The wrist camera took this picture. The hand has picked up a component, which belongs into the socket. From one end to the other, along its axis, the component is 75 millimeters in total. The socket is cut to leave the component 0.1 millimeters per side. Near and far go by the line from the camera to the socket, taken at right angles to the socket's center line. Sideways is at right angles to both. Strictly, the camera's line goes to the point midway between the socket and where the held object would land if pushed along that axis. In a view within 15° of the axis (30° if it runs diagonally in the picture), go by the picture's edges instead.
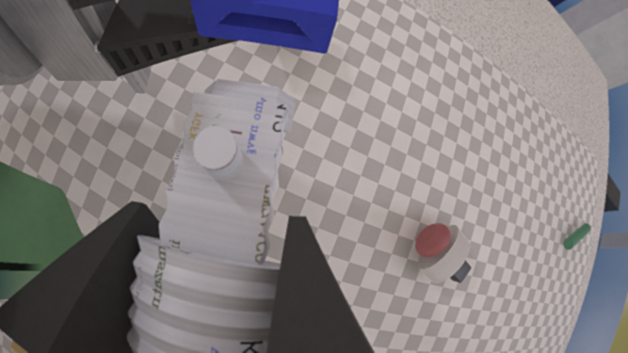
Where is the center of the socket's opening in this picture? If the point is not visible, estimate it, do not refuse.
[261, 25]
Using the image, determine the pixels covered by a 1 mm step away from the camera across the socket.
2.2
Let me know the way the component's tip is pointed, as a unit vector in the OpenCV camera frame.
[0.09, -0.90, 0.43]
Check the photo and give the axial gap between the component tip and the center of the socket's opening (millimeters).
16.8
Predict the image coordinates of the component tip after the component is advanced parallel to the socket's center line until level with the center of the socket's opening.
[260, 41]
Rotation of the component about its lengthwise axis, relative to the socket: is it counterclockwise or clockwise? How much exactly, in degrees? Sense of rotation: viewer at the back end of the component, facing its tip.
3° counterclockwise
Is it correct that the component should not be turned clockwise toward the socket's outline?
No
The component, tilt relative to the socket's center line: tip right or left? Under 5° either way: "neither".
neither
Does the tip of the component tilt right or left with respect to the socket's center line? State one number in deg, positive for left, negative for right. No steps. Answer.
-1
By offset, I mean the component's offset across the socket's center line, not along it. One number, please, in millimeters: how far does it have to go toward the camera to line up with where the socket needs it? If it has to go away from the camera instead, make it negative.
+7.8 mm
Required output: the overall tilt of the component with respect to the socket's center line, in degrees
1
